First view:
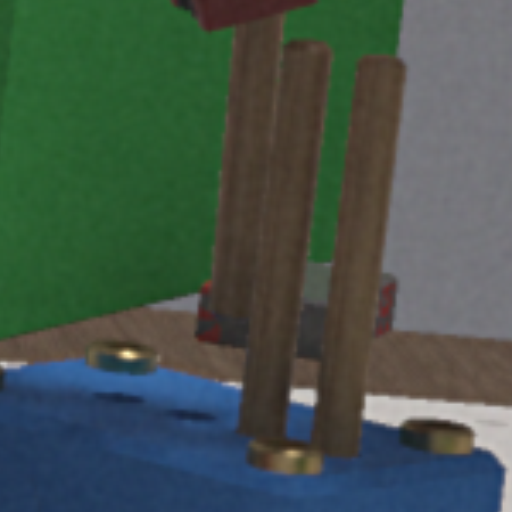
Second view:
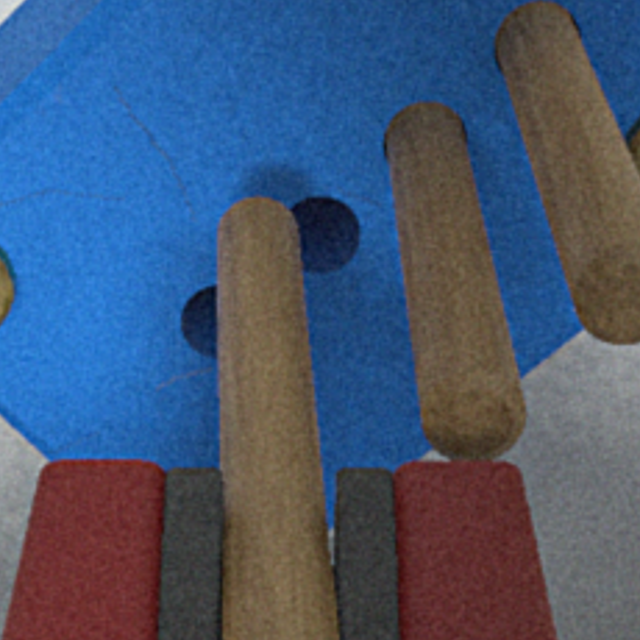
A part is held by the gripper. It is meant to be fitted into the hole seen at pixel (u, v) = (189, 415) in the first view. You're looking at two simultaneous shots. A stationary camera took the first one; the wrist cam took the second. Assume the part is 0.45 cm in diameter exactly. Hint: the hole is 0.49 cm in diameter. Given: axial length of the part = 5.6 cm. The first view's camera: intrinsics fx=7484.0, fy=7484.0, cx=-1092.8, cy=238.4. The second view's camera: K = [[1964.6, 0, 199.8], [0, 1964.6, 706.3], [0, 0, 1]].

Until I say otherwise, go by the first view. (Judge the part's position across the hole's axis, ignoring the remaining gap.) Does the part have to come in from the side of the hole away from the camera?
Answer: Yes
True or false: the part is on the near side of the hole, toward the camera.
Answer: False
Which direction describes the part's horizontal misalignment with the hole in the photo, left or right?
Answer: Right
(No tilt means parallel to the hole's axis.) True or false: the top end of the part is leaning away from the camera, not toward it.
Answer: False
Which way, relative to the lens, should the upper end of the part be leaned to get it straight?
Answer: Away from the lens
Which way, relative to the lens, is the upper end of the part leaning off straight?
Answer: Toward the lens
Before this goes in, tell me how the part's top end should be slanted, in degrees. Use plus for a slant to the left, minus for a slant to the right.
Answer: -2°
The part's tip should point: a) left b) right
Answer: a
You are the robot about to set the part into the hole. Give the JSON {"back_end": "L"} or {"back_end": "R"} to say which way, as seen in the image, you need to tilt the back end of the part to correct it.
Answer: {"back_end": "R"}
